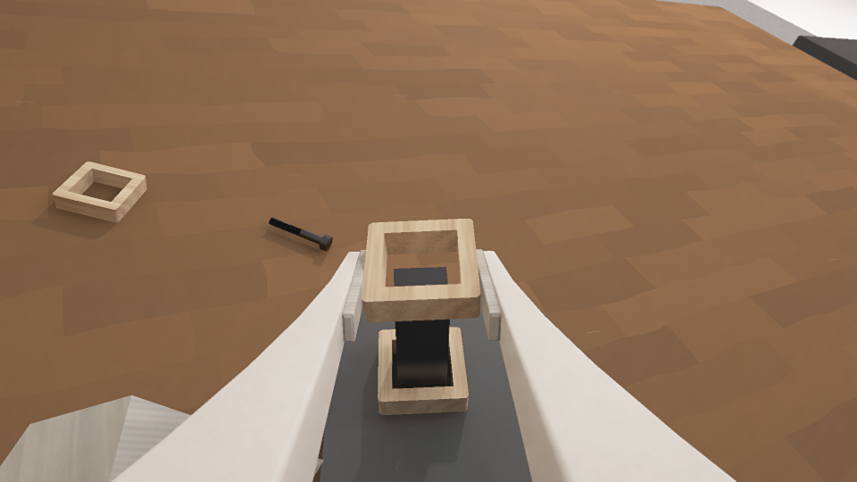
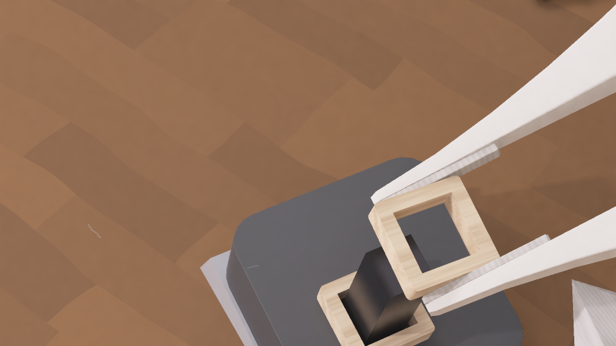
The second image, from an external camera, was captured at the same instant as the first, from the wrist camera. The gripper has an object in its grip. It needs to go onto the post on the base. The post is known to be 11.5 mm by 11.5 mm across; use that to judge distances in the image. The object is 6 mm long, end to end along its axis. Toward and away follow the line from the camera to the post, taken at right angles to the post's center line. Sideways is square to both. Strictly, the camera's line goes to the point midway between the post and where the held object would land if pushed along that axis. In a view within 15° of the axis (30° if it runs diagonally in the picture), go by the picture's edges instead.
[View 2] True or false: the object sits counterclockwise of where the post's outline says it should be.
False.
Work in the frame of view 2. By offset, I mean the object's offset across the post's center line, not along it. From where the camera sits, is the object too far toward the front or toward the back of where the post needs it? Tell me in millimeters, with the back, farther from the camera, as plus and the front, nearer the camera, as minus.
+4.4 mm
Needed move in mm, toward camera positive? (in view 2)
4.4 mm
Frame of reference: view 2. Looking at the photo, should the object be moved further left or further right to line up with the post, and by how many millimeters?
Further left, 3.0 mm
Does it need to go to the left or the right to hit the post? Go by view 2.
left
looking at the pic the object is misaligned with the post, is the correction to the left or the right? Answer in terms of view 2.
to the left
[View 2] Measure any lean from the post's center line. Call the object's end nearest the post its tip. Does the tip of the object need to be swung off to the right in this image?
Yes.
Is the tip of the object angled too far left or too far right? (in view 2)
Too far left
